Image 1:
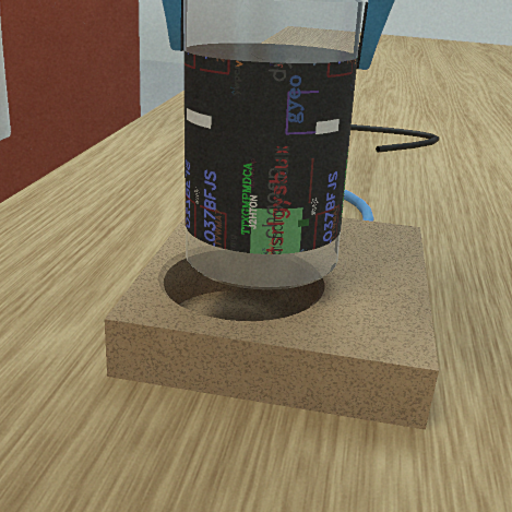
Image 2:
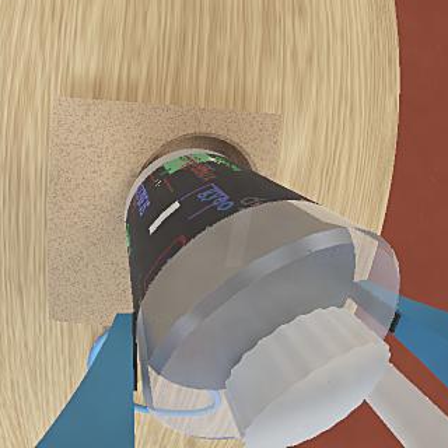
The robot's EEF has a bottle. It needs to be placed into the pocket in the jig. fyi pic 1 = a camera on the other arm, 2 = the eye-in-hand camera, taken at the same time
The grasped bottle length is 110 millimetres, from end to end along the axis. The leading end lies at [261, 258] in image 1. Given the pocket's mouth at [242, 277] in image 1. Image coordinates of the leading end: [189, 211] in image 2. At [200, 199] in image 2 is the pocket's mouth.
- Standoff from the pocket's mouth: 8 mm
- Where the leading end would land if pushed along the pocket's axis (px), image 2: [186, 206]
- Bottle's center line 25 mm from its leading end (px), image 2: [203, 232]

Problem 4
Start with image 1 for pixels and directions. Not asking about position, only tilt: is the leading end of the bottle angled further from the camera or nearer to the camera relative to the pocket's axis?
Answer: Nearer

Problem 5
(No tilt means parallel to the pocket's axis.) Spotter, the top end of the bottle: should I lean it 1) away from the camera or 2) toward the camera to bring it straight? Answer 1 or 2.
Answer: 2

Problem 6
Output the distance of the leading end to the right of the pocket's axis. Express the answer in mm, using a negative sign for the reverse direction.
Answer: 7

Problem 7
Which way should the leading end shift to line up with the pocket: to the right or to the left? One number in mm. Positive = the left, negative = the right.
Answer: 7

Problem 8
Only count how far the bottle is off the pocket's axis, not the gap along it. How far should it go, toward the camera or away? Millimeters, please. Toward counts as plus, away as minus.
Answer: +3 mm
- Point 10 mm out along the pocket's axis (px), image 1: [243, 255]
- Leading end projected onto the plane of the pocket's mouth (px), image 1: [260, 275]
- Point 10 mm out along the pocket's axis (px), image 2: [205, 204]

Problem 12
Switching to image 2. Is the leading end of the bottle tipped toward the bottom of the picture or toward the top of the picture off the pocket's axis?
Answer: Up

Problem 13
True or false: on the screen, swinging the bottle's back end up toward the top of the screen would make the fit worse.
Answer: False
